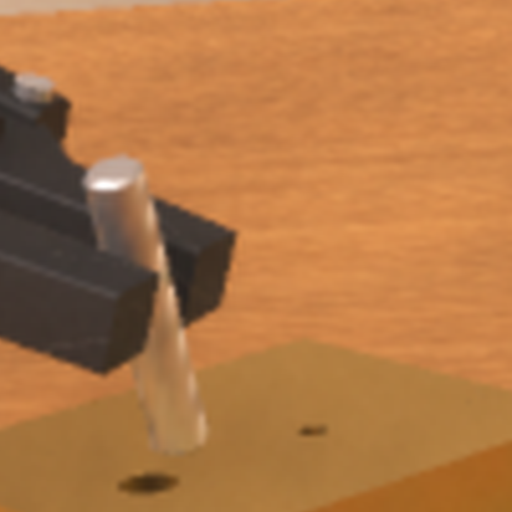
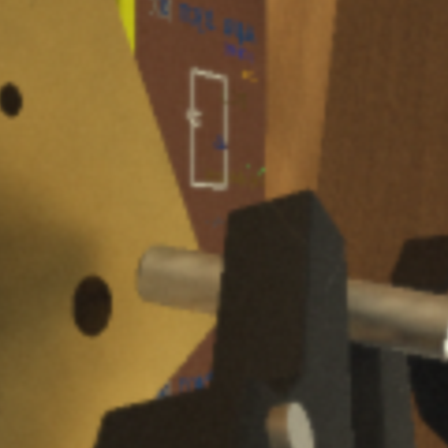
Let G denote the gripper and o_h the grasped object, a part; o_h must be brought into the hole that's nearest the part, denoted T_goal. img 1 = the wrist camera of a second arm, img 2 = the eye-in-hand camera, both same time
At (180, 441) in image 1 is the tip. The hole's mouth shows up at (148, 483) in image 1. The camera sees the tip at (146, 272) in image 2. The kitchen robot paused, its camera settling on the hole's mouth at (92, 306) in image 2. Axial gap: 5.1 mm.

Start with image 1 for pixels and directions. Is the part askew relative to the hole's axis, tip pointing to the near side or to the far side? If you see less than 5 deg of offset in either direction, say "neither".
Far side
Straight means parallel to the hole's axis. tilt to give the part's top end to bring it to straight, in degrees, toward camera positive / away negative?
-16°
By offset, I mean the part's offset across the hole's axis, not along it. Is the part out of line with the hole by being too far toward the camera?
Yes
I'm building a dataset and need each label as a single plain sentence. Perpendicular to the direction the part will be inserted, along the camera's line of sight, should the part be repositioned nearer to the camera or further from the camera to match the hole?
It should be repositioned further from the camera.
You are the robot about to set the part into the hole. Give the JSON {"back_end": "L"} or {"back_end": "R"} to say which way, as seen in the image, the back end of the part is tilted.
{"back_end": "L"}
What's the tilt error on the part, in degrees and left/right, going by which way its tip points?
8° right
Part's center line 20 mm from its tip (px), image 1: (140, 282)
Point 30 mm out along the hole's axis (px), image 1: (125, 211)
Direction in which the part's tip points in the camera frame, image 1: [0.21, 0.78, 0.59]
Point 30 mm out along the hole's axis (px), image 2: (348, 314)
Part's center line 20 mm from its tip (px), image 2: (329, 306)
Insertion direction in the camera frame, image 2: [-0.89, -0.02, 0.46]
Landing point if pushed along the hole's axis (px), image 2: (106, 271)
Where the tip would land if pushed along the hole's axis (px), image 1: (184, 486)
